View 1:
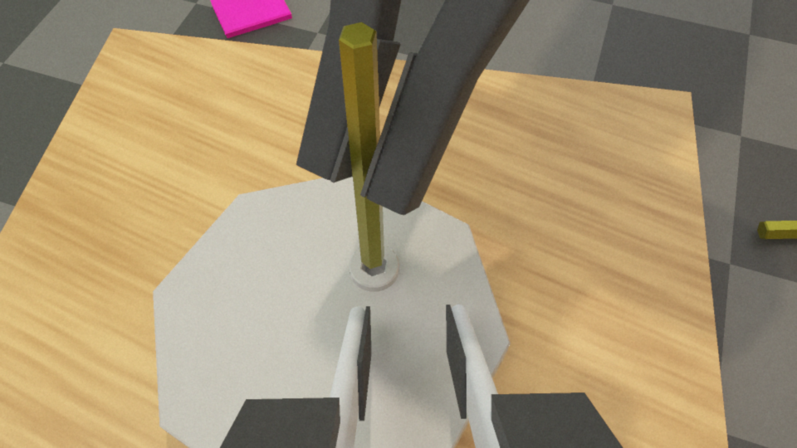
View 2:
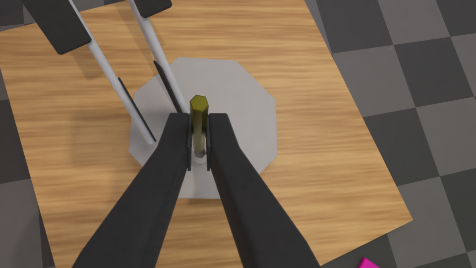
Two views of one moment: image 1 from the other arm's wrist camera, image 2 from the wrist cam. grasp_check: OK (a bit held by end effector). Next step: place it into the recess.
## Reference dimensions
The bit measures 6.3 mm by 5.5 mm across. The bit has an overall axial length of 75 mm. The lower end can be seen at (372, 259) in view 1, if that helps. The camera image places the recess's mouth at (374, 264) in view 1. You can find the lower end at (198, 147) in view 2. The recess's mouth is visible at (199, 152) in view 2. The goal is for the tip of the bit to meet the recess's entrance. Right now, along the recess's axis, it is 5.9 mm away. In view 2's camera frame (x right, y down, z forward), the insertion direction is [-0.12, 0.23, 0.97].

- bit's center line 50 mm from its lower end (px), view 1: (364, 133)
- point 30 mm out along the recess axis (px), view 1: (369, 203)
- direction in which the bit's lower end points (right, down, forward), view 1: [0.00, 0.53, 0.85]
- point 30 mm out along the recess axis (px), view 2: (200, 140)
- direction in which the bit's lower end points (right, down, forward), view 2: [-0.13, 0.22, 0.97]
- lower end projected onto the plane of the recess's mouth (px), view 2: (198, 150)
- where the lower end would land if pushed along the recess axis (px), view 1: (373, 269)
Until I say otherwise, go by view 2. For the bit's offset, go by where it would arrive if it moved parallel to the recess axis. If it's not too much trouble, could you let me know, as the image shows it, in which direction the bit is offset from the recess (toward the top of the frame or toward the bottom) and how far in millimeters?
Toward the top of the frame, 1.4 mm
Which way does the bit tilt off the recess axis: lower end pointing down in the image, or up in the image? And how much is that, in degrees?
up, 0.7 degrees
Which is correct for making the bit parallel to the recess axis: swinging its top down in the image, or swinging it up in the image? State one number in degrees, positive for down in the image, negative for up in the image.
-0.7
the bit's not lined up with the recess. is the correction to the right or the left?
to the right
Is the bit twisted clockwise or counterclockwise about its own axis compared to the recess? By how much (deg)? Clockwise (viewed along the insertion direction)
clockwise, 2.3 degrees
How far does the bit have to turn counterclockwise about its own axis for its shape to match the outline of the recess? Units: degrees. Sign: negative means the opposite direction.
2.3
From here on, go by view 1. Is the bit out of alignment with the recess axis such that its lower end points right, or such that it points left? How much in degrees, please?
left, 0.2 degrees
